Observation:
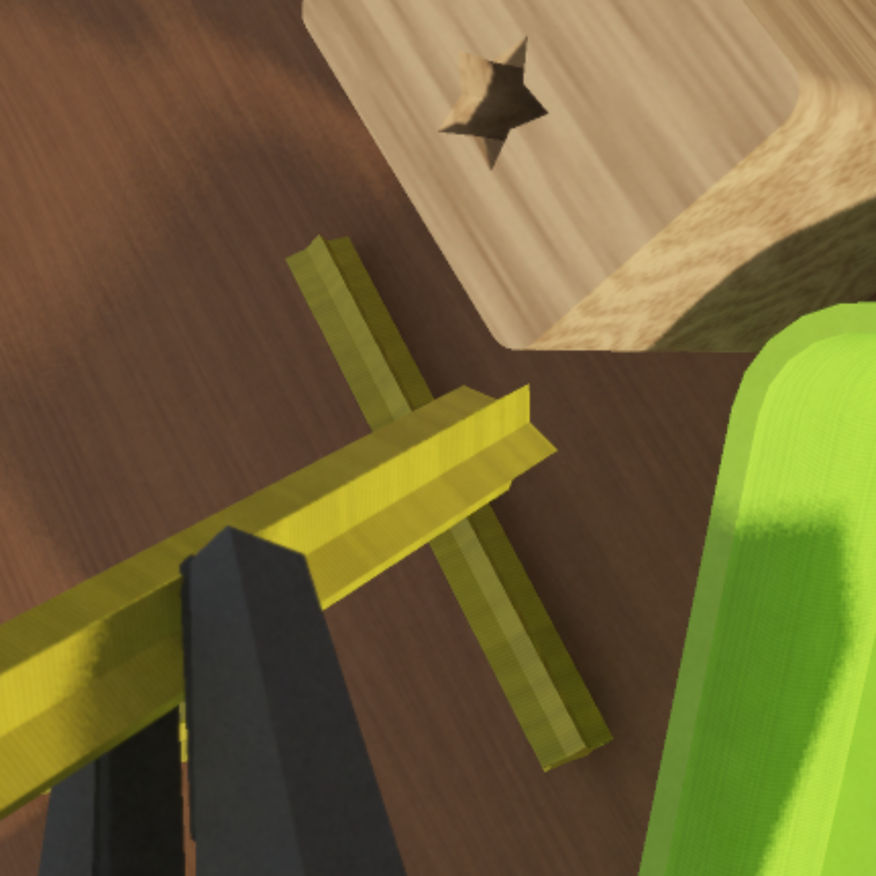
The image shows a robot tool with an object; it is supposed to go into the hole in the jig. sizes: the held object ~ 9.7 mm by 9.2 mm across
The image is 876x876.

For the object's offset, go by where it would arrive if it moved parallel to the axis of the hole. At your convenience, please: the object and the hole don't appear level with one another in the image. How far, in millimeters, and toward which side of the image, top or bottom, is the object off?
Toward the bottom, 28.4 mm
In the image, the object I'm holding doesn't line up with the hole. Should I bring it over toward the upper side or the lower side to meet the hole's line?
upper
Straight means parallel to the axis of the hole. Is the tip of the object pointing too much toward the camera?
No
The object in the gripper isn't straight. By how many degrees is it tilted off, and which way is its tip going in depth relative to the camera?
11°, tip away from the camera
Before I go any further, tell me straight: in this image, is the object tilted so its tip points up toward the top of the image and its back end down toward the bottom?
Yes
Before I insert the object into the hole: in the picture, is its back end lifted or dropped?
Dropped
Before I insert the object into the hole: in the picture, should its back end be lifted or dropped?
Lifted
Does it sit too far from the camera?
No.
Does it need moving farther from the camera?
Yes.
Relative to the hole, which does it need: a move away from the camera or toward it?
away
